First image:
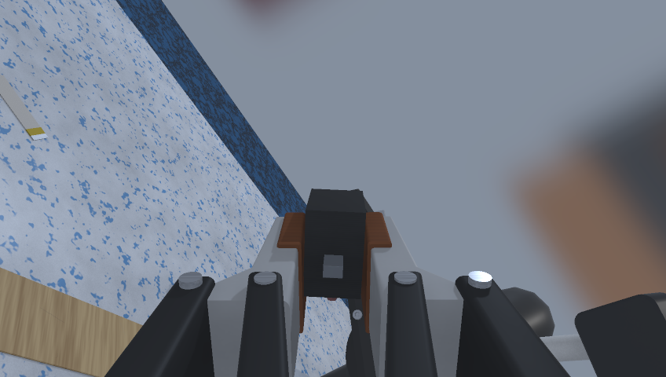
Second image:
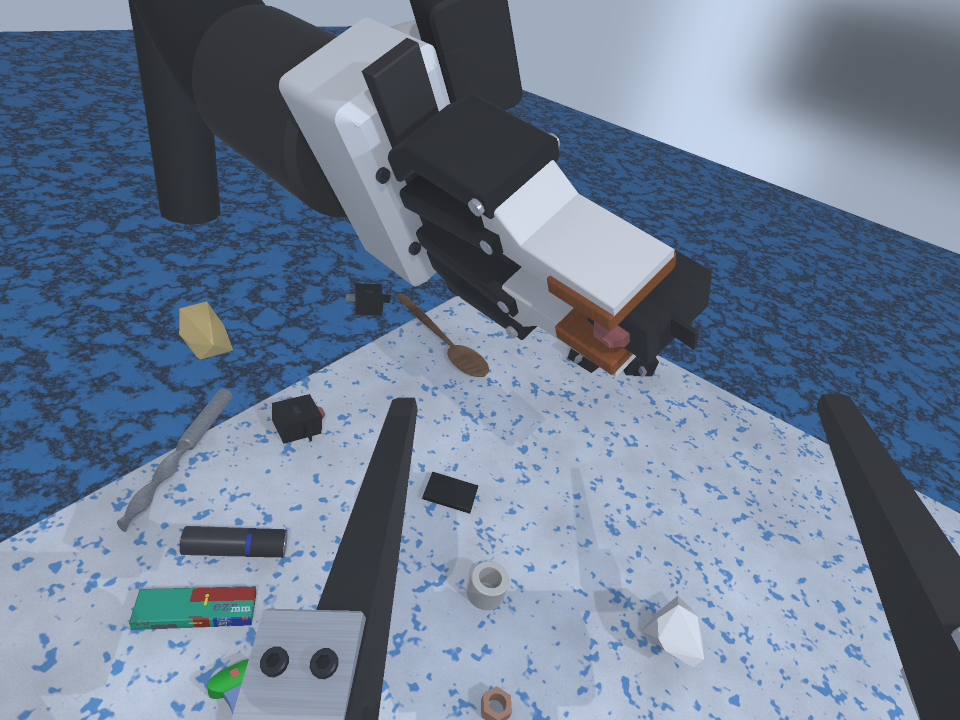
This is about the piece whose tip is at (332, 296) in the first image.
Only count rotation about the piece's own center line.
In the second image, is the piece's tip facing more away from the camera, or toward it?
Toward
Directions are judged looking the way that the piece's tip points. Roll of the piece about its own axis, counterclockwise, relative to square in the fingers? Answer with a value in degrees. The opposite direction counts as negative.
-1.7
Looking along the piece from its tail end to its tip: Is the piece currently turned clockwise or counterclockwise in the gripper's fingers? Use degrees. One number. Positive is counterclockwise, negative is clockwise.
-1.7
